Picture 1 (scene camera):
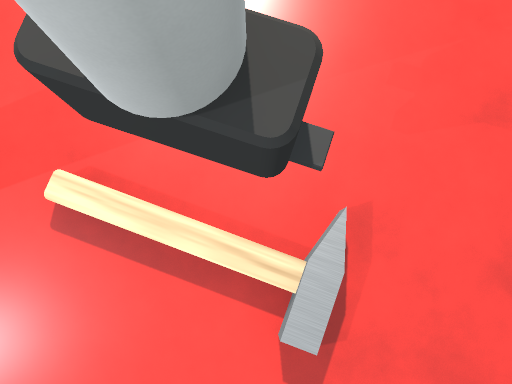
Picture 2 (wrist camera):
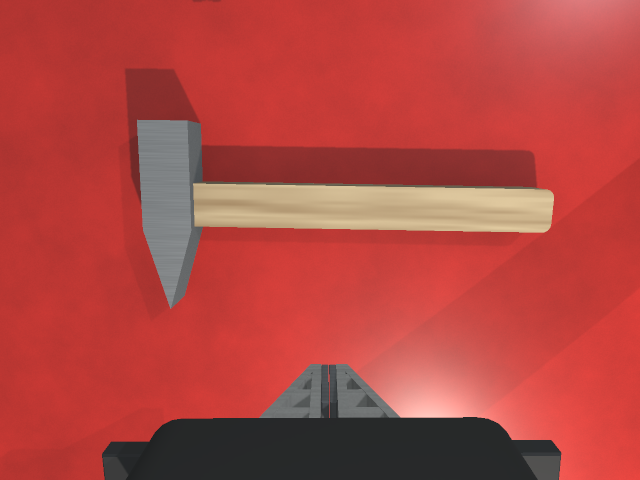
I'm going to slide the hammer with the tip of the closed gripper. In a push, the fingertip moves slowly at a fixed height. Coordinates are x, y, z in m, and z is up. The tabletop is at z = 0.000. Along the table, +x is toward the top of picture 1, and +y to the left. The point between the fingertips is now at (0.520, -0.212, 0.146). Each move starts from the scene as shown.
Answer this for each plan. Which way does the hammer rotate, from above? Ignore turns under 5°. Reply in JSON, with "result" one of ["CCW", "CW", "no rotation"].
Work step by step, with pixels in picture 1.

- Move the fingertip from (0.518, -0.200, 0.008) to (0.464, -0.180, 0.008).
Center of mass: (299, 281)
Path: (210, 189) to (184, 255)
Looking along the push, its line passes 0.093 m right of the center of mass.
Pushing on the right turns it counterclockwise.
Answer: {"result": "CCW"}

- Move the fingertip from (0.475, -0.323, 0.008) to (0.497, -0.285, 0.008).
Center of mass: (299, 281)
Path: (362, 241) to (314, 214)
Looking along the push, its line passes 0.053 m right of the center of mass.
Pushing on the right turns it counterclockwise.
Answer: {"result": "CCW"}

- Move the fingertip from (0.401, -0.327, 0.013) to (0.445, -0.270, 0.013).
Center of mass: (299, 281)
Path: (373, 337) to (297, 279)
Looking along the push, its line passes 0.001 m right of the center of mass.
That leaves almost no lever to turn it.
Answer: {"result": "no rotation"}

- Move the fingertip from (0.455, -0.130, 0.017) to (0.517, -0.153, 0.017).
Center of mass: (299, 281)
Path: (118, 266) to (150, 188)
Looking along the push, its line passes 0.137 m left of the center of mass.
Pushing on the left turns it clockwise.
Answer: {"result": "CW"}

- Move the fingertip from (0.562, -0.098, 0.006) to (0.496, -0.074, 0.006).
Center of mass: (299, 281)
Path: (91, 137) to (56, 216)
Looking along the push, its line passes 0.203 m right of the center of mass.
Pushing on the right turns it counterclockwise.
Answer: {"result": "CCW"}
